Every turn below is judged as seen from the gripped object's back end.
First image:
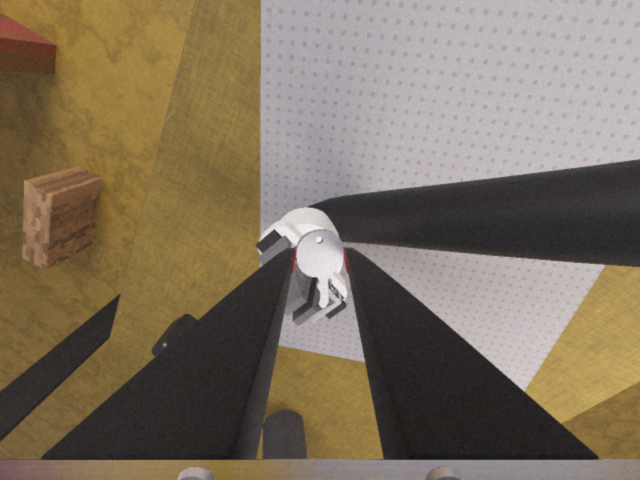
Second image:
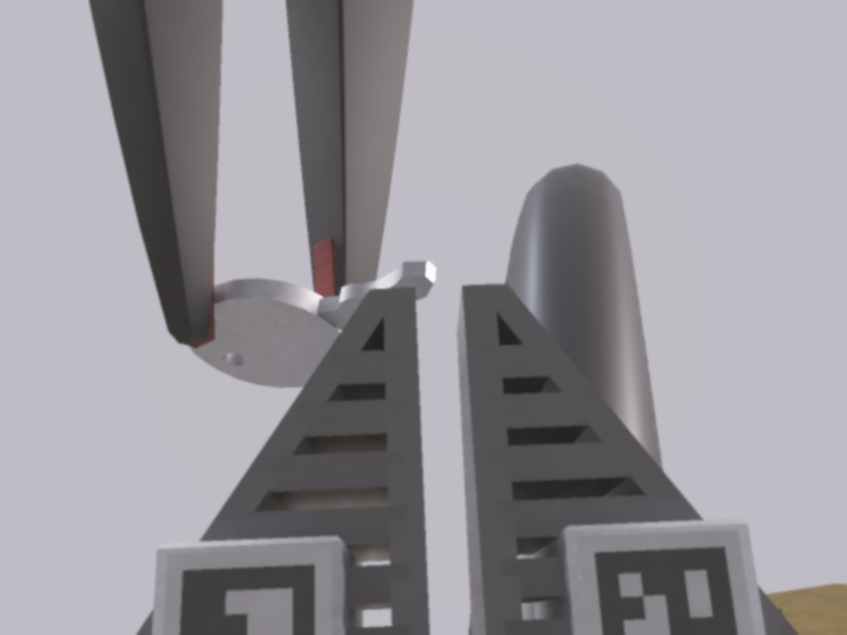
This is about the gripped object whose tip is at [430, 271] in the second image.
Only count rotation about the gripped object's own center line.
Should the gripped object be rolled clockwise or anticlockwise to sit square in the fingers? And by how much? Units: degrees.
16° clockwise
